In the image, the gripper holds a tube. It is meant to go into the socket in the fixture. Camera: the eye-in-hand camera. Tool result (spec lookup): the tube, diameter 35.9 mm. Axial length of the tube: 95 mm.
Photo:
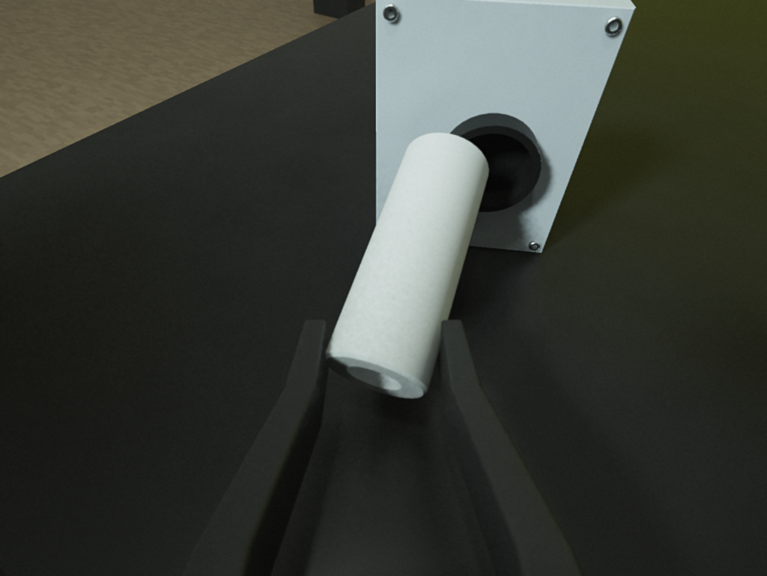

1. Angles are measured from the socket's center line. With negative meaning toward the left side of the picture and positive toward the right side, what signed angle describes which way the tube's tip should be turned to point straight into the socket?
-13°
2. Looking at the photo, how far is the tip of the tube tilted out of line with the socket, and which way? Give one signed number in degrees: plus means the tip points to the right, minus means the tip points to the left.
13°
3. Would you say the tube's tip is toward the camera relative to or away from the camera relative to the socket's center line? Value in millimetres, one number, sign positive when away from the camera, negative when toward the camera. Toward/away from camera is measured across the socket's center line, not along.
-7
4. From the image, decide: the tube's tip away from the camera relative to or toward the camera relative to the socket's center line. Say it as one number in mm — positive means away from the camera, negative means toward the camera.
-7
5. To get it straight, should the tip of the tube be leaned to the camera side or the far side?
Lean it 13° to the far side.
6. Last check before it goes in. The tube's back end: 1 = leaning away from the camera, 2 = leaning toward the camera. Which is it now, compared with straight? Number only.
1
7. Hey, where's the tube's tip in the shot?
[445, 166]
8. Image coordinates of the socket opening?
[488, 172]
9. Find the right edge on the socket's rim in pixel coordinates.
[532, 170]
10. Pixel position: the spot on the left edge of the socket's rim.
[446, 174]
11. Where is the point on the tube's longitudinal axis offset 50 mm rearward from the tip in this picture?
[412, 265]
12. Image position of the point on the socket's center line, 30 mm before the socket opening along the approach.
[490, 216]
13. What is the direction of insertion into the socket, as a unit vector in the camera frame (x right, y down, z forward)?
[0.13, -0.74, 0.66]
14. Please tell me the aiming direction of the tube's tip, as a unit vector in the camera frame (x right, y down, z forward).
[0.31, -0.85, 0.43]
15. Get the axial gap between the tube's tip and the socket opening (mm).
6 mm
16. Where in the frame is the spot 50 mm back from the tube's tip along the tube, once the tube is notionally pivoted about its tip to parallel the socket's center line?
[440, 247]
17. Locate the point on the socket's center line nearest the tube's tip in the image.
[489, 180]
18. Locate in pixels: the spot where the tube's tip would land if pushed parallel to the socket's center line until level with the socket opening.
[446, 159]
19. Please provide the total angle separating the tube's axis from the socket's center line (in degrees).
18°
